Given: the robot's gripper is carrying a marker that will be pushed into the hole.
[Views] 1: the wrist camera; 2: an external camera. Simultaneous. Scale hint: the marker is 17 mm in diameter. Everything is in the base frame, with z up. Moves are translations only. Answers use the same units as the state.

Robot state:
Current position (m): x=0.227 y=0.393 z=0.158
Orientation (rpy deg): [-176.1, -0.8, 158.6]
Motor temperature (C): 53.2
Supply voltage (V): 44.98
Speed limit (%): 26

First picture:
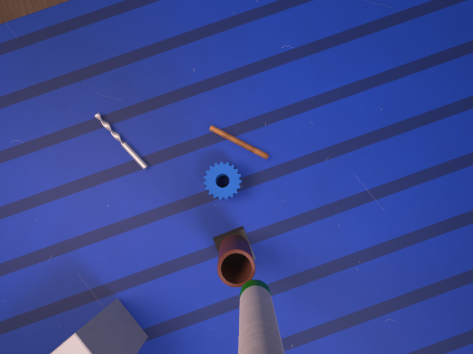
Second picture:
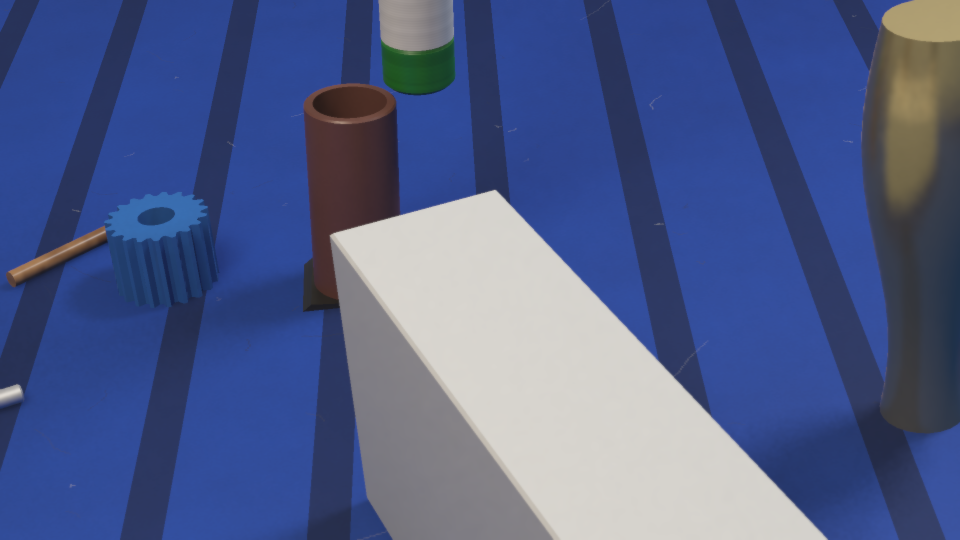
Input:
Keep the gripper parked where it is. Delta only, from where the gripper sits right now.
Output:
x=0.000 y=0.000 z=0.000
